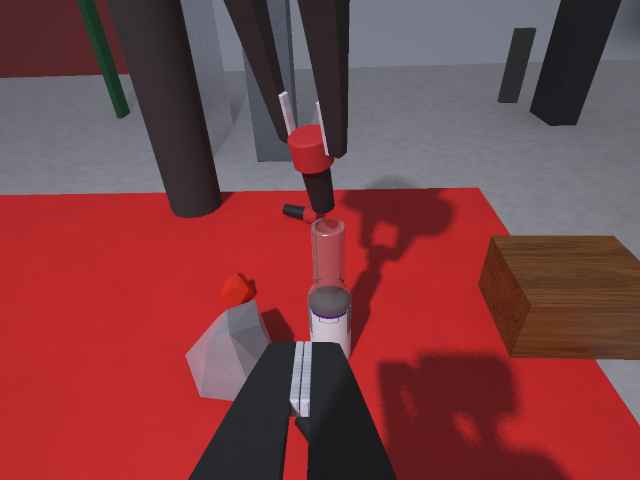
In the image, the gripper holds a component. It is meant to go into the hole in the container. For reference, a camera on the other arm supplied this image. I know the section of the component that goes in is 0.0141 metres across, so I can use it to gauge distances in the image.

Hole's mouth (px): [327, 225]
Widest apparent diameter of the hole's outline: 26 px
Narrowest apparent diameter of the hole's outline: 14 px
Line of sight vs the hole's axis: 57°
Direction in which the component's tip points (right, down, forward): [0.17, 0.71, 0.68]
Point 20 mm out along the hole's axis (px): [327, 193]
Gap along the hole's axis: 14 mm
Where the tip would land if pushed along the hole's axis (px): [324, 228]
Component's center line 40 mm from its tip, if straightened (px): [321, 131]
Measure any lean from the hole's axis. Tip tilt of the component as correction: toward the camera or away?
As correction, the tip should be tilted 9° toward the camera.
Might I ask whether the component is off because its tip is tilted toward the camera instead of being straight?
No
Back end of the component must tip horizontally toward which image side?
Right
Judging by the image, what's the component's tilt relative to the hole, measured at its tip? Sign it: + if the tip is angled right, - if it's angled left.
8°
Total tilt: 12°
